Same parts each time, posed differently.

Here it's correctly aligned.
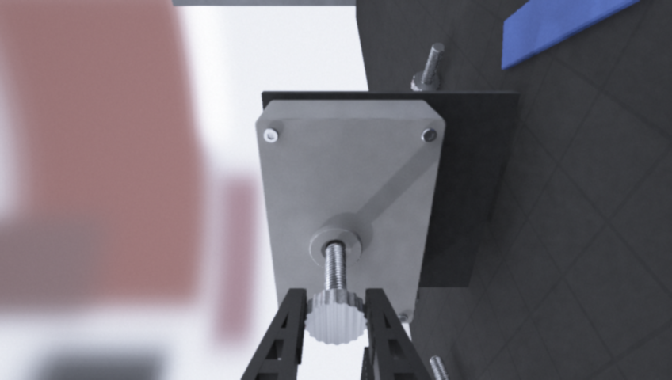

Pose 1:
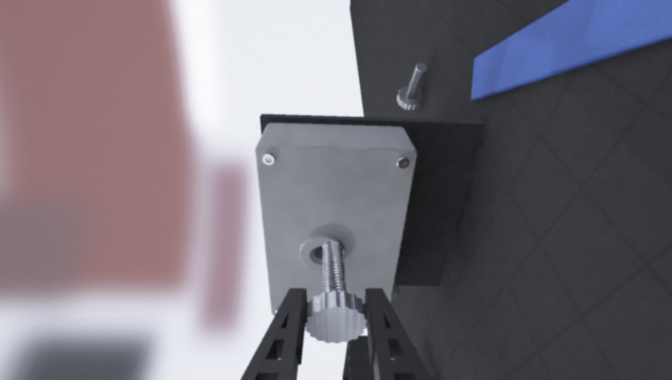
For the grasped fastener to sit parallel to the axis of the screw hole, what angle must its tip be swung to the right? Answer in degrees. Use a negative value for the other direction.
1
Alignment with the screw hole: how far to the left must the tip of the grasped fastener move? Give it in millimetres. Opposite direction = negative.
4.4
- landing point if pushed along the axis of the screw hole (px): x=332, y=224
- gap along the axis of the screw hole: 14.2 mm

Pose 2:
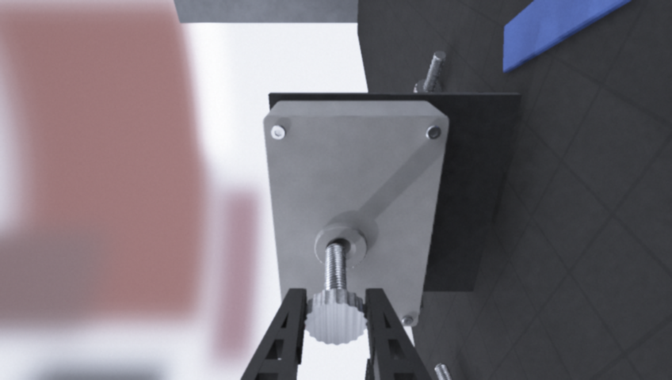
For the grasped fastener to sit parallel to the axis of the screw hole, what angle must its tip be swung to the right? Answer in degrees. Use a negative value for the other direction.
0
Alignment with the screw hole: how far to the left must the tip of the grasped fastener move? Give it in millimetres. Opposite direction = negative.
-2.0
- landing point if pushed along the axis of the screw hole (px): x=335, y=250
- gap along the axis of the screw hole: 0.5 mm

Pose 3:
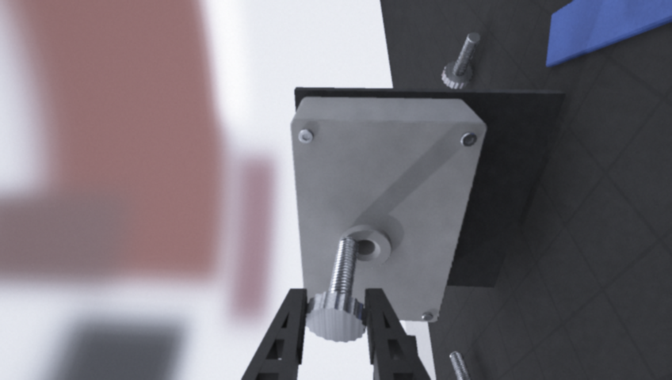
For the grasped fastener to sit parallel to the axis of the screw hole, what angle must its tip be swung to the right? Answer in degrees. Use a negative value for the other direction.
-6
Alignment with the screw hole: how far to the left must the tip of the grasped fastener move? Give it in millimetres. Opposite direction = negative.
-6.4
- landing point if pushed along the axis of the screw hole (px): x=348, y=242
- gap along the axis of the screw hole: 0.7 mm

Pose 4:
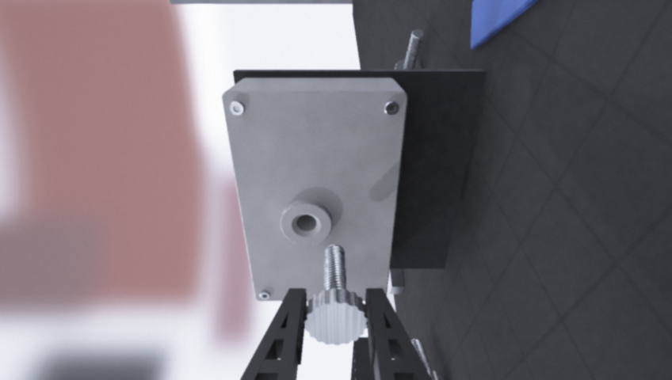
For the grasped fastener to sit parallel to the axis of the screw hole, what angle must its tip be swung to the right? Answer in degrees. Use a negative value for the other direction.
1
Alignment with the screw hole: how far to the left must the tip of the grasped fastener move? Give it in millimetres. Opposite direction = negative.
12.2
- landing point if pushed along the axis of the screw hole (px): x=334, y=240
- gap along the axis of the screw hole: 7.1 mm

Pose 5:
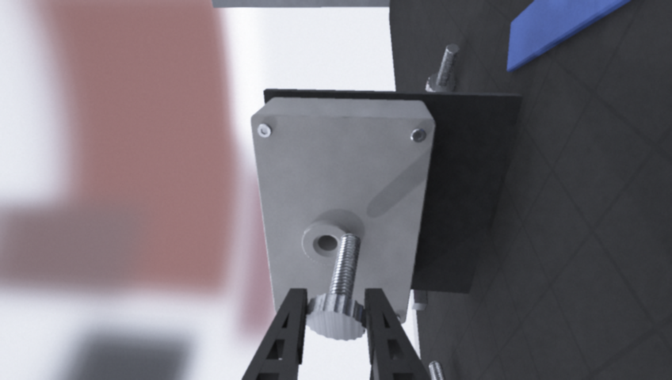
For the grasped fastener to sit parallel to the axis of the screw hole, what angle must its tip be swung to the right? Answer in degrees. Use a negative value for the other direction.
-3
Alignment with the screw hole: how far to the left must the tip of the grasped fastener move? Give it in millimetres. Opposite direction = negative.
9.0
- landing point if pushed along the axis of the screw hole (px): x=351, y=235
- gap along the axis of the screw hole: 2.9 mm

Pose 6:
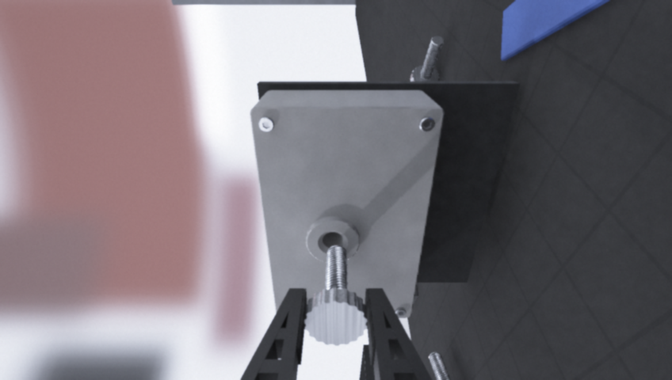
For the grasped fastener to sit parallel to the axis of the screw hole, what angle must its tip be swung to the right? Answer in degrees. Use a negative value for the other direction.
-1
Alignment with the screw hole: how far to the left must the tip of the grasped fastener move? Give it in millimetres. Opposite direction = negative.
1.7
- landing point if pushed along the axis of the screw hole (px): x=337, y=252
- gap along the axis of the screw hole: 0.3 mm

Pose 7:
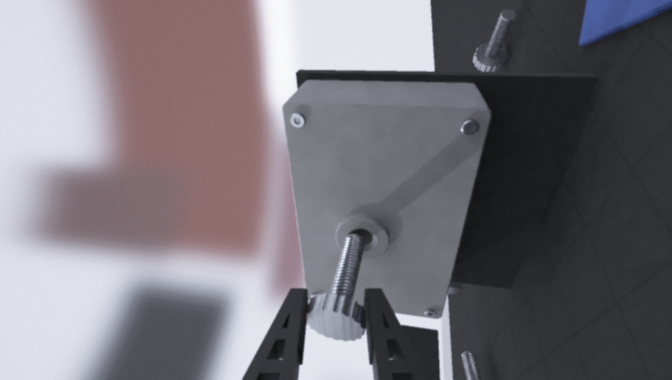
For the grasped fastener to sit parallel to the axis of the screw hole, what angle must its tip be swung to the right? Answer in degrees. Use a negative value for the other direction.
-2
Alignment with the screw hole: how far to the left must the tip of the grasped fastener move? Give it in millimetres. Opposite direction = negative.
-2.4
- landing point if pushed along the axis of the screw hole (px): x=355, y=239
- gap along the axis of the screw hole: 0.7 mm
